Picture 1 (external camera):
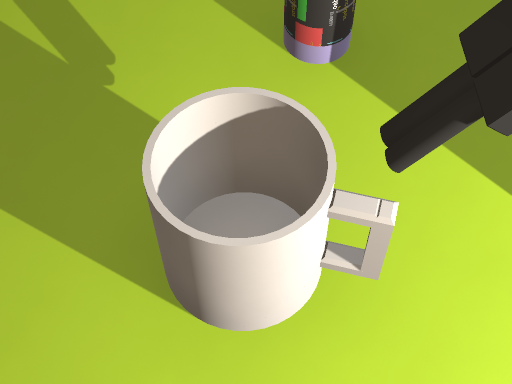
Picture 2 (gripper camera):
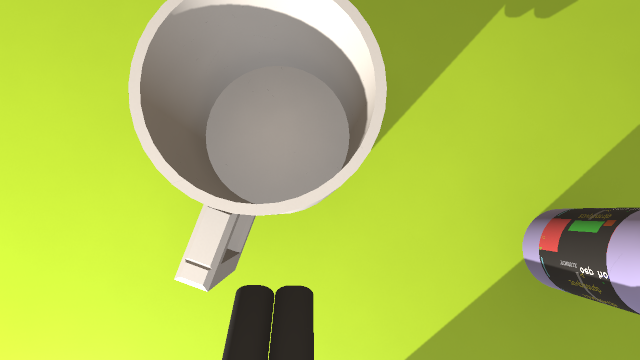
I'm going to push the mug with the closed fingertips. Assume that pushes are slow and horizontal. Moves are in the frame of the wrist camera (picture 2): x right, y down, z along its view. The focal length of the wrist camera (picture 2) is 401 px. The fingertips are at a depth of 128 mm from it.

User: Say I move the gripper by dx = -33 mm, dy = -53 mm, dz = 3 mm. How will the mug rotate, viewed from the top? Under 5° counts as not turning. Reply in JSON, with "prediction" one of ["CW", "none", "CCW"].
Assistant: {"prediction": "CW"}

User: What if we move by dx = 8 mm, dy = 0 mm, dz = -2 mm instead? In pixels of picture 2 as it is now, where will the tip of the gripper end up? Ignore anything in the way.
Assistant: (300, 296)

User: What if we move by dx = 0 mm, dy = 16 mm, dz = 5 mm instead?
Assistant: (276, 337)
